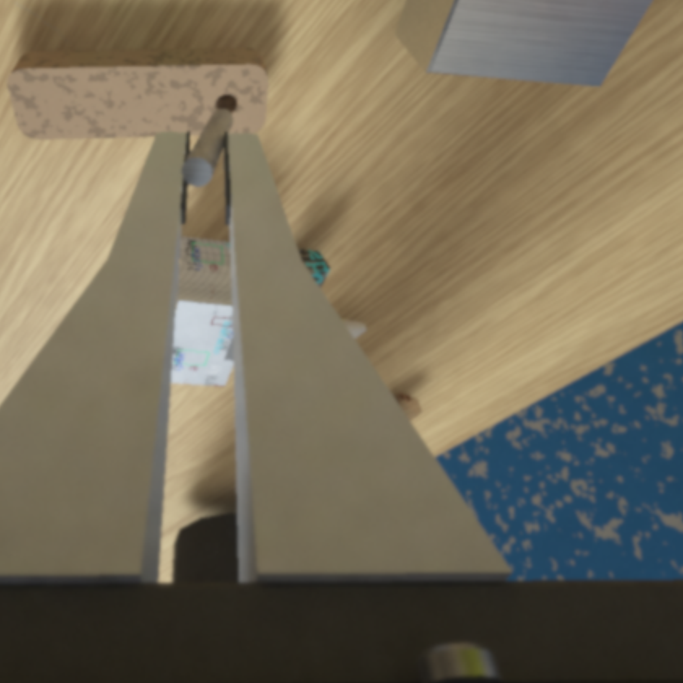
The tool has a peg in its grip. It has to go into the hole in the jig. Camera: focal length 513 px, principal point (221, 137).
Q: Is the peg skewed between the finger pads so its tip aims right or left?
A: Right

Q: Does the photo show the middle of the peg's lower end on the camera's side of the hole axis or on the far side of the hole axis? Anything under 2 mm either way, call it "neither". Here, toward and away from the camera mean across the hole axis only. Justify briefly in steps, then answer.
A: Tip at (221, 119), hole at (226, 104)
Gap along the axis ≈ 12.9 mm
Pushed straight in, it lands at (219, 93)
Its miss has a component of 11.4 px towards the camera
Scale that way ≈ 3.22 px/mm
Offset = 11.4 / 3.22 = 3.5 mm
Final answer: Camera's side

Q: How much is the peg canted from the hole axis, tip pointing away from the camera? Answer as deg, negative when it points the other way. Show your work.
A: Tip at (221, 119)
30 mm back along its center line: (201, 162)
If it were straight, that would be at (230, 202)
The difference has a component of 36.8 px towards the camera
At about 3.98 px/mm, that's 36.8 / 3.98 = 9.2 mm
Its tail end leans asin(9.2 / 30) = 18° that way, so its tip points away from the camera
Final answer: 18

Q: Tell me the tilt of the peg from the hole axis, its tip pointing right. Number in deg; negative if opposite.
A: 9
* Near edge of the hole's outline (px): (225, 94)
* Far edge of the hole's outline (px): (227, 113)
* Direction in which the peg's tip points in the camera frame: [0.13, -0.30, 0.94]
